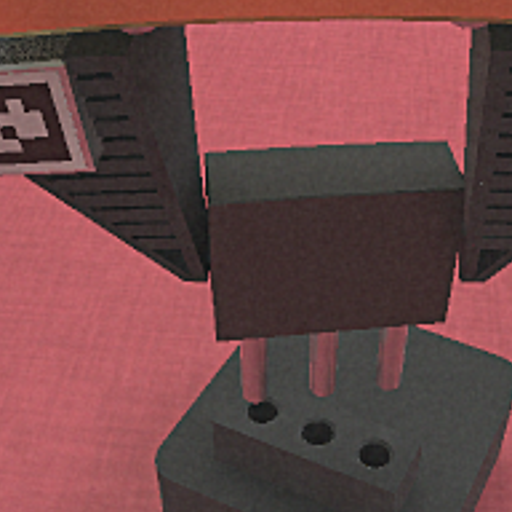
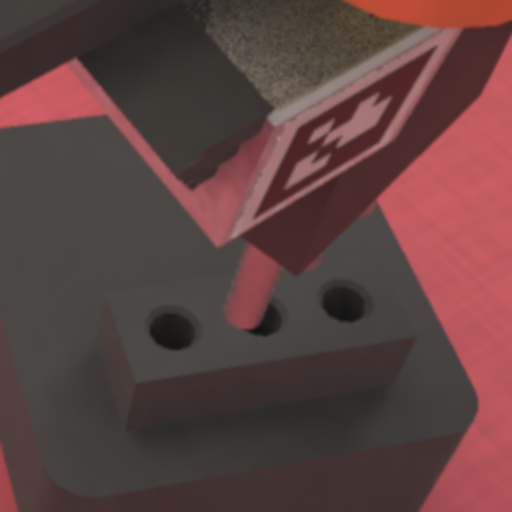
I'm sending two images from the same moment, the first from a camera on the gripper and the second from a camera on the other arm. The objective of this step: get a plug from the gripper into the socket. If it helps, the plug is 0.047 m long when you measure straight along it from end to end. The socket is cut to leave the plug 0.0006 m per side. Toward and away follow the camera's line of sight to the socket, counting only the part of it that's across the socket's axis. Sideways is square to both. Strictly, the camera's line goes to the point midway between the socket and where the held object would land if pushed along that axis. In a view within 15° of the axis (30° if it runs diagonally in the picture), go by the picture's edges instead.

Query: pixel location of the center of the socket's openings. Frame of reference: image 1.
(317, 430)
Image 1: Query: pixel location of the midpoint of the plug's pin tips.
(322, 386)
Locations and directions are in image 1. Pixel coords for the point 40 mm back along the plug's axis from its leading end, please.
(332, 206)
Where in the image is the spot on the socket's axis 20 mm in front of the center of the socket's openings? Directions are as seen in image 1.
(321, 355)
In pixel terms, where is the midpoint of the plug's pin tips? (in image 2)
(301, 255)
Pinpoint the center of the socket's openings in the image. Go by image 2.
(260, 314)
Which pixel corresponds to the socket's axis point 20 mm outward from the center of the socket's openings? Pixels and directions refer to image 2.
(293, 217)
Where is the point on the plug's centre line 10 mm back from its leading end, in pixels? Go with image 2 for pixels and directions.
(321, 205)
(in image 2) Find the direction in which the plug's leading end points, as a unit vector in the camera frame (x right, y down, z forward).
[-0.06, 0.61, 0.79]
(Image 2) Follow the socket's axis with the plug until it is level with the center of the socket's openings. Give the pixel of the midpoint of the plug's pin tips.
(275, 325)
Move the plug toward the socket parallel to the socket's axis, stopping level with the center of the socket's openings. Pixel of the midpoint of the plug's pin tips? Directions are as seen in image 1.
(319, 440)
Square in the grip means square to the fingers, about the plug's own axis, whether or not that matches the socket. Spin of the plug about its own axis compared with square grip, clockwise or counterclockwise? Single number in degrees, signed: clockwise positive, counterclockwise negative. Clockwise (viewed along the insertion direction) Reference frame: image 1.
-12
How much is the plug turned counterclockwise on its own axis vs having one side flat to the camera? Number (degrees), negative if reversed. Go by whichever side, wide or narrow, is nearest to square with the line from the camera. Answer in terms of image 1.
11
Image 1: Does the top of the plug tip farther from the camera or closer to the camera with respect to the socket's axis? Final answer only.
Closer
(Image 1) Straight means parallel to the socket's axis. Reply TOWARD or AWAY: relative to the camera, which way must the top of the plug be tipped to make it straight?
AWAY
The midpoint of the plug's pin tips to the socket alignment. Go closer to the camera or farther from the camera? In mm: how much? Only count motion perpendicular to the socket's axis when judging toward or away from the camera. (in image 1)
Farther, 2.5 mm
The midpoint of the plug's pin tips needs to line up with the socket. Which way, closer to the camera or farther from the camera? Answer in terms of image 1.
Farther
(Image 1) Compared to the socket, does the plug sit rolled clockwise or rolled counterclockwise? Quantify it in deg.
Counterclockwise, 34°
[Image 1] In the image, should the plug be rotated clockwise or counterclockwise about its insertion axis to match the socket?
clockwise
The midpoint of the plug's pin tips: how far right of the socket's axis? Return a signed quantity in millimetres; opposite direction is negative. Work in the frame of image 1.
0.5
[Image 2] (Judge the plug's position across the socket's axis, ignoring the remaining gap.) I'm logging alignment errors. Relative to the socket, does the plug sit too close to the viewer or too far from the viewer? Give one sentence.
It sits too close to the viewer.
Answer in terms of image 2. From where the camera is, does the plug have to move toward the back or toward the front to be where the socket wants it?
back
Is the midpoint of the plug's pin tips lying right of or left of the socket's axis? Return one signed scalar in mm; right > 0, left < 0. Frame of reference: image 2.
2.4
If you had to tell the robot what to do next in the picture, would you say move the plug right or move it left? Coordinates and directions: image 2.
I'd say move it left.
